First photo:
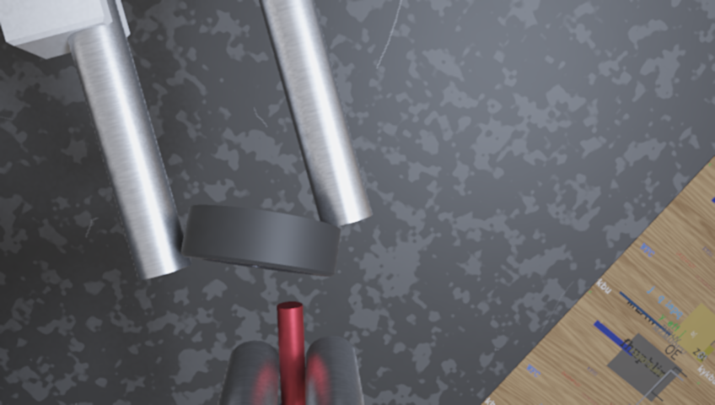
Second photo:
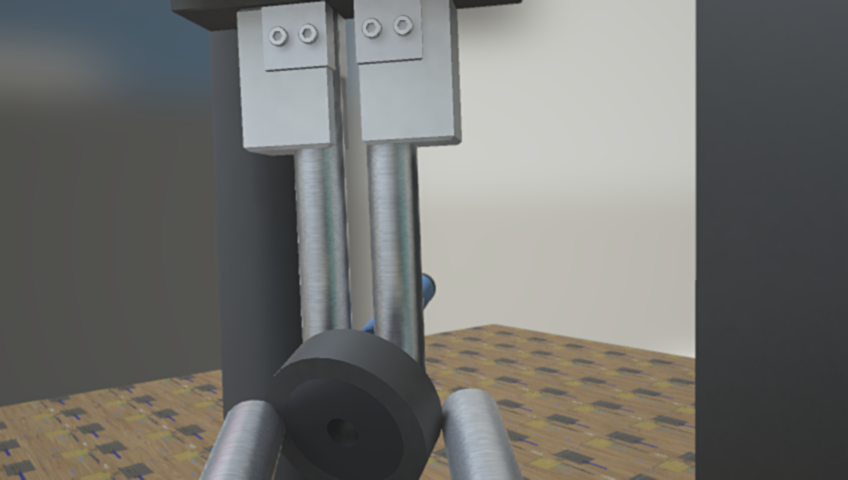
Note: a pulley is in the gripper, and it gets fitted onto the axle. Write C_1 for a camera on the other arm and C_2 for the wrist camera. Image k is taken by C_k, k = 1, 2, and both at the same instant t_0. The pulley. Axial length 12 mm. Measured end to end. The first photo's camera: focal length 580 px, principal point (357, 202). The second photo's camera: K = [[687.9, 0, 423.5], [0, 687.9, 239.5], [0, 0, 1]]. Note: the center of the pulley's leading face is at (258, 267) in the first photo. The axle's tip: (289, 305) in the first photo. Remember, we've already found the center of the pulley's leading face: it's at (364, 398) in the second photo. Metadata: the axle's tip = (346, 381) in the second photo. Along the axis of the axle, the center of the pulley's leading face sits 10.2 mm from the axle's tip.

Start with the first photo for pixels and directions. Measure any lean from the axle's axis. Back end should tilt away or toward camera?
toward
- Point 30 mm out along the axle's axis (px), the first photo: (284, 187)
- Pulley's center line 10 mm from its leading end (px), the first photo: (265, 227)
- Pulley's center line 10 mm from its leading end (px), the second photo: (346, 426)
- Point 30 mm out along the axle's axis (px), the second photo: (305, 434)
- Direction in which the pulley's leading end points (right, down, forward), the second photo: [0.33, -0.42, 0.85]
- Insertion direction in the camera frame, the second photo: [0.17, -0.16, 0.97]
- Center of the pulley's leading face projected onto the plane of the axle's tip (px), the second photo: (375, 382)
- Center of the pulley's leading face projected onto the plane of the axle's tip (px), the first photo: (260, 306)
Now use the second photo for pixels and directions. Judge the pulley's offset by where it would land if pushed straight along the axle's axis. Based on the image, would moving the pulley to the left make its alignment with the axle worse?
No
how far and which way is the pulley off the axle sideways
7.3 mm right
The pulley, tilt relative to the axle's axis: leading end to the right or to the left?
Right
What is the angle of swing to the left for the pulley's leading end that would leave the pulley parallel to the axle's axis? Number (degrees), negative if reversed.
10
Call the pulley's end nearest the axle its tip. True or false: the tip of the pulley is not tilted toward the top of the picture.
False
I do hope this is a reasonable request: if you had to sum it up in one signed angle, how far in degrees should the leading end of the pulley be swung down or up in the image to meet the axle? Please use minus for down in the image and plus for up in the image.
-16°
